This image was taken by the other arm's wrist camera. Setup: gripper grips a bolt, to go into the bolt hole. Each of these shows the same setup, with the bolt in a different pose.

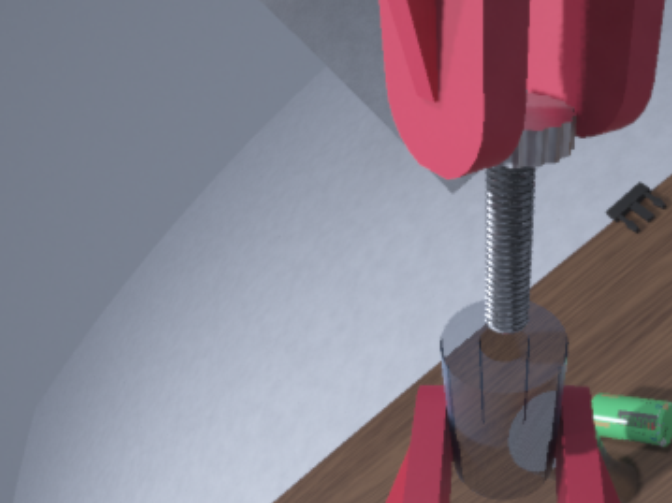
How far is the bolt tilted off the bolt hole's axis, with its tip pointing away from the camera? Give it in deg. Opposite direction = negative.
-8
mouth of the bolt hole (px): (504, 342)

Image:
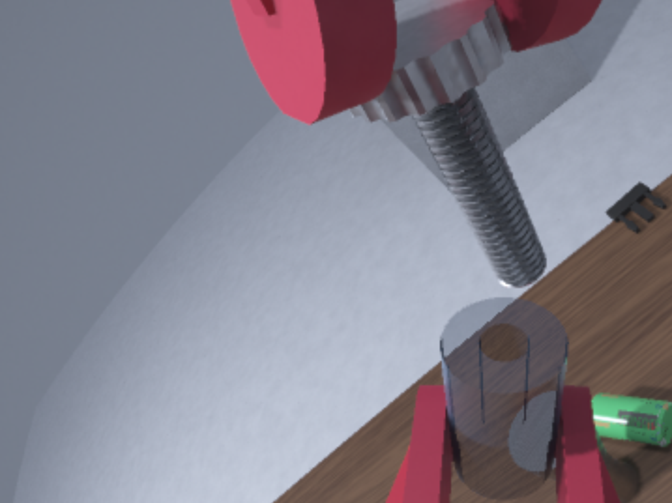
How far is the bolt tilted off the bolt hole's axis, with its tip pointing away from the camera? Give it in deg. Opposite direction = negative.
7
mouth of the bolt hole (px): (504, 342)

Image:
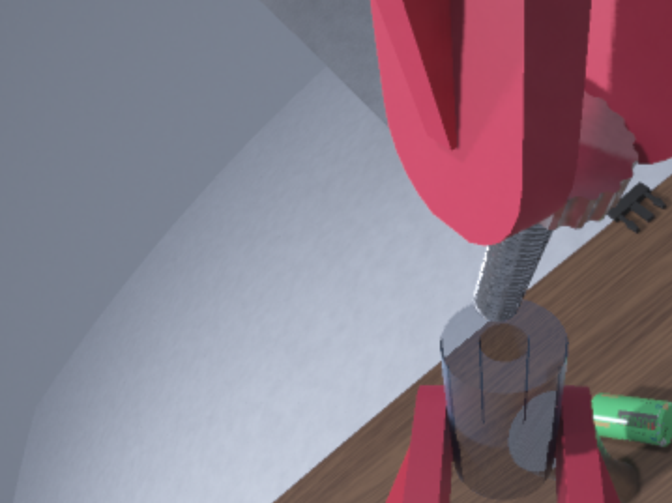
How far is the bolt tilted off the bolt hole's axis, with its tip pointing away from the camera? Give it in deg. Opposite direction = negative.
17
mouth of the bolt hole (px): (504, 342)
